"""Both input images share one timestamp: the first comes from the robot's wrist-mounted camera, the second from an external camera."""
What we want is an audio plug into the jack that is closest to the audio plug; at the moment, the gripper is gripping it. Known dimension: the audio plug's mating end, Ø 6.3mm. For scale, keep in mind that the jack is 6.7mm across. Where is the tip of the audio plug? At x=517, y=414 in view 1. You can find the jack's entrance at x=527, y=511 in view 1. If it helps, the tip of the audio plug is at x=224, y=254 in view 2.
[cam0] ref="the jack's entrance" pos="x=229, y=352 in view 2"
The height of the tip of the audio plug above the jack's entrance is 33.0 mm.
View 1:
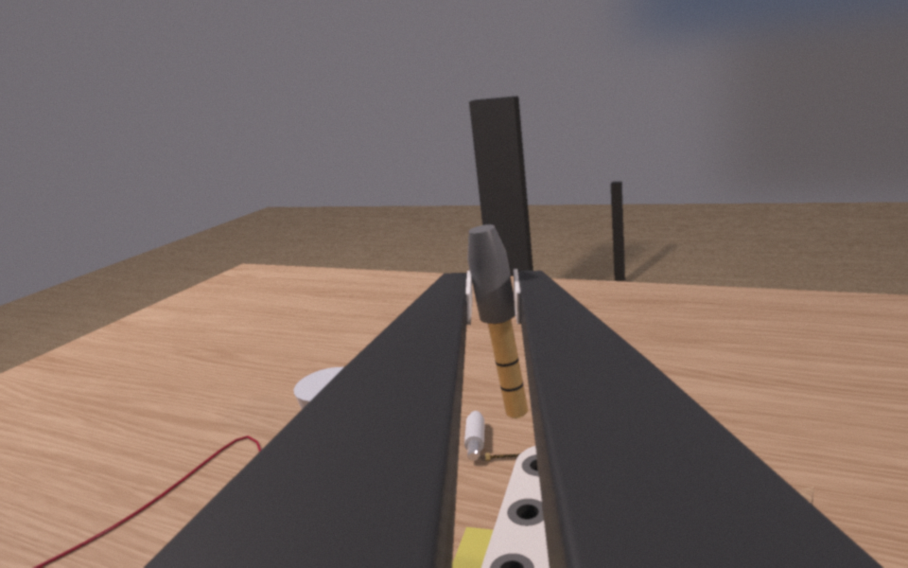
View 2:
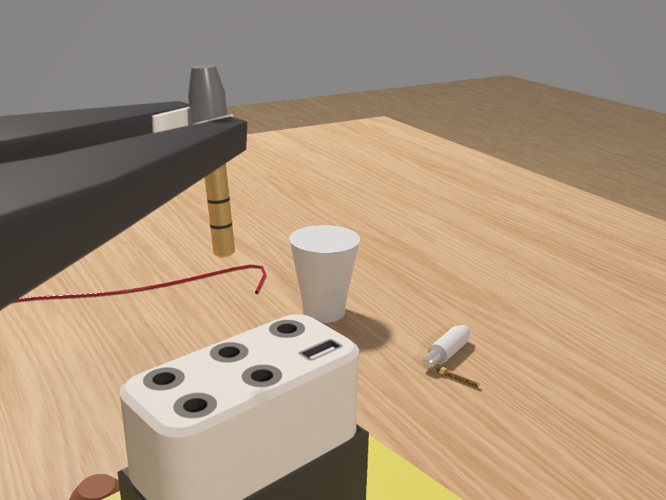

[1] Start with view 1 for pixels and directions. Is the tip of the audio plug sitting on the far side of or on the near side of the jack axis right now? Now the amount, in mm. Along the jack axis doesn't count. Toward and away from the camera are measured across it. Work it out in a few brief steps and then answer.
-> View 1: tip at x=517, y=414, jack at x=527, y=511
View 2: tip at x=224, y=254, jack at x=229, y=352
Let g be the gap along the axis, d the offset away from view 1's camera, and s the offset to the right in view 1
s ≈ 0.0 mm
In view 1 it looks 25.4 mm out along the axis: 0.77 g + 0.64 d = 25.4
In view 2 it looks 0.0 mm across the axis (right is positive): 0.68 d + 0.73 s = 0.0
Solving: g = 33.0 mm, d = 0.0 mm
So: 0.0 mm

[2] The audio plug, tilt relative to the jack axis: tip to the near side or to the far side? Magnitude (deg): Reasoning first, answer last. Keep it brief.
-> If it were straight, the audio plug would be seen about 59° from end-on
It's seen about 58° from end-on
Its upper end leans 59 - 58 = 1° to the near side, so its tip points to the far side
So: 1° to the far side

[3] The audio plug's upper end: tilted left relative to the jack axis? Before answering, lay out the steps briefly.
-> Tip at x=517, y=414
50 mm back along its center line: x=484, y=242
If it were straight, that would be at x=499, y=240
The difference has a component of 15.8 px left
At about 4.01 px/mm, that's 15.8 / 4.01 = 3.9 mm
Its upper end leans asin(3.9 / 50) = 4° that way, so its tip points right
So: yes
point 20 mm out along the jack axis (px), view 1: x=521, y=454
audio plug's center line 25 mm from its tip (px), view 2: x=215, y=171
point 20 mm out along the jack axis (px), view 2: x=226, y=294
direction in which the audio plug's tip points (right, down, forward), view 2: [0.05, 0.93, 0.36]
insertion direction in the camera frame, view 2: [-0.02, 0.92, 0.40]
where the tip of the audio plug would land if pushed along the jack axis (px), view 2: x=229, y=352
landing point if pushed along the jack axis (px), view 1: x=527, y=511

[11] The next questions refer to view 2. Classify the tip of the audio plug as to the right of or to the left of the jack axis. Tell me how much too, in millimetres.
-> 0.0 mm
